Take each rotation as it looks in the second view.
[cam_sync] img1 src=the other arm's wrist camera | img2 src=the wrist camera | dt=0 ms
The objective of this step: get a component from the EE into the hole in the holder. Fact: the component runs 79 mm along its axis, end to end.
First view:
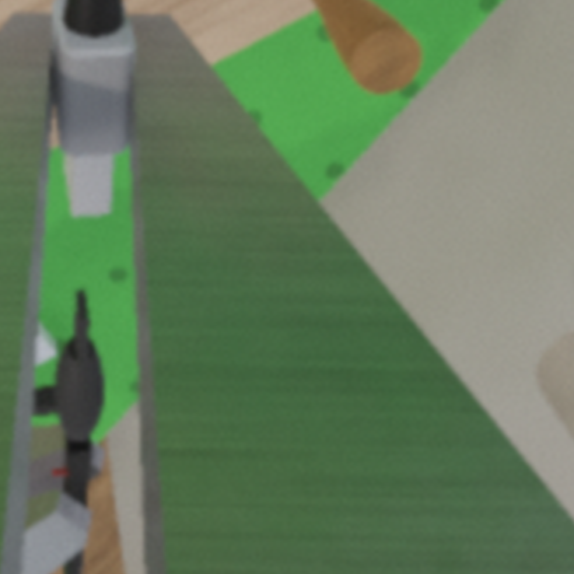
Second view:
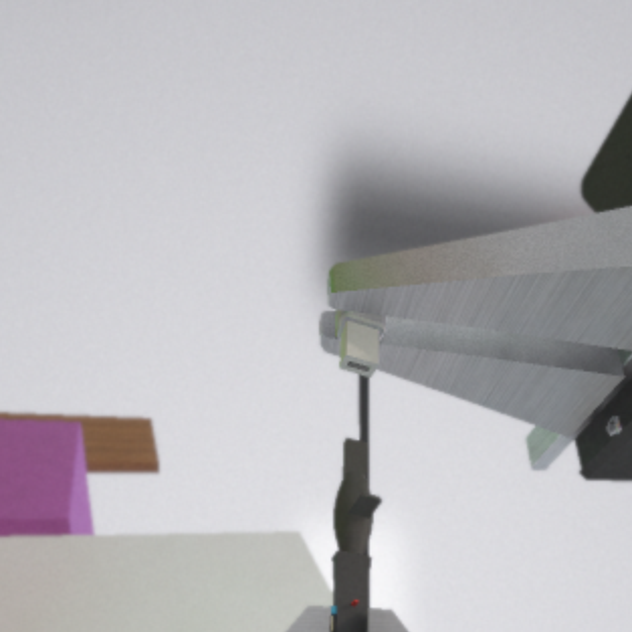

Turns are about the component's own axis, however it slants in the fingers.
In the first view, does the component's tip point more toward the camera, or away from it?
toward

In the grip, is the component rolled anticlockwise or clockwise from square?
clockwise

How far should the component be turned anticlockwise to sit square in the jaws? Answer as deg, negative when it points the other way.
19
